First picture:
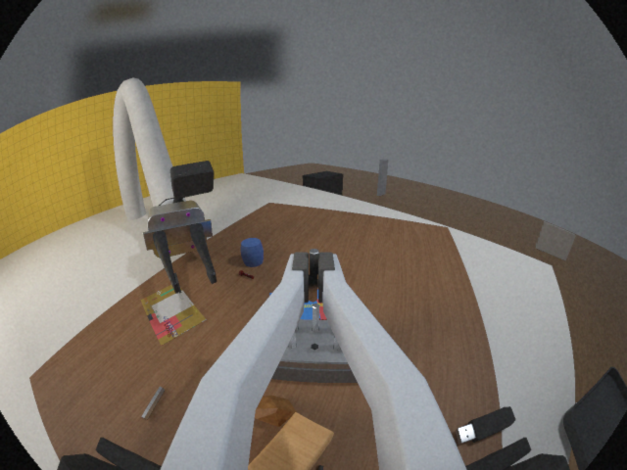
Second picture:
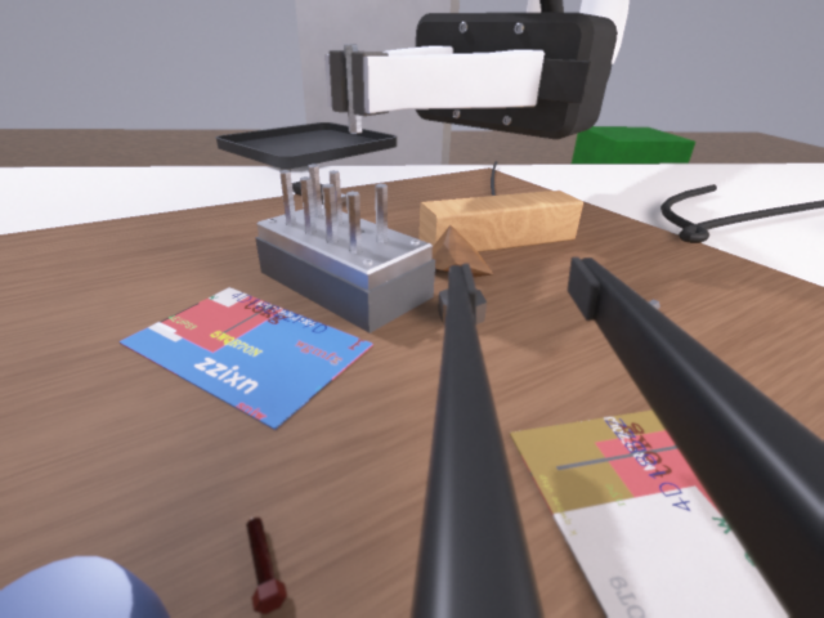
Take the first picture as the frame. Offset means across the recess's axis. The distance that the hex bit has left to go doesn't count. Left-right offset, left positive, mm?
1 mm
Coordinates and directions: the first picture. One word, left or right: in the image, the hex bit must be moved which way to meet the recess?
right
